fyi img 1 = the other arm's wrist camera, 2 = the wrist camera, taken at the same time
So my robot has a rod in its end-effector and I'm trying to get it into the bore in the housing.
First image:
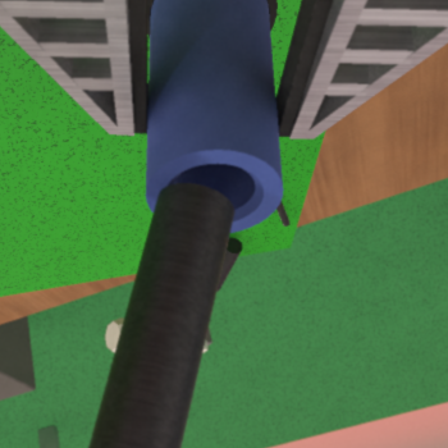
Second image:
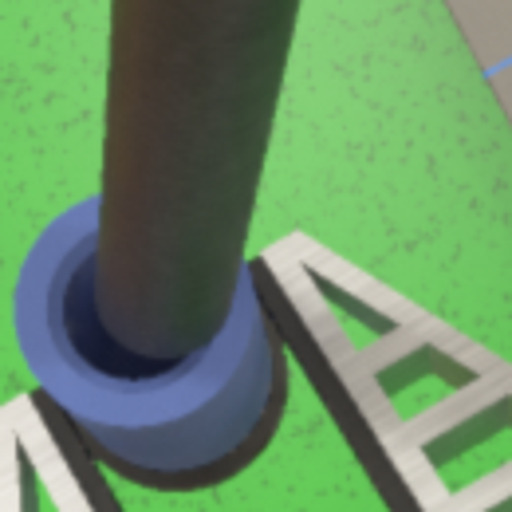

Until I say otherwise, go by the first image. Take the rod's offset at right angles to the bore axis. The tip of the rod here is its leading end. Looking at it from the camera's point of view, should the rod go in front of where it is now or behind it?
behind

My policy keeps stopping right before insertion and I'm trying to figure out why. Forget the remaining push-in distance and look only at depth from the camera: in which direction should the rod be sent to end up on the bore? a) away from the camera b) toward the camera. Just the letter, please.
a

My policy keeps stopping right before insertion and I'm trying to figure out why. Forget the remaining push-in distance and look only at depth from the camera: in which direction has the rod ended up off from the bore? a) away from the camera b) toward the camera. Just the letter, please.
b

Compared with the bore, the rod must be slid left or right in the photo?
Right

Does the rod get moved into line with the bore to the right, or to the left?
right

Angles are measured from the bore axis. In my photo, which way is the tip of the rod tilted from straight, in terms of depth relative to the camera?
Toward the camera

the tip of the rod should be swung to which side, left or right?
left

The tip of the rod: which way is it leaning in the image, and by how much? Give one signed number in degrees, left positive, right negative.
-13°

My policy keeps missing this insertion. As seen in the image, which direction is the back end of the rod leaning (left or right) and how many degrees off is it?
Left, 13 degrees
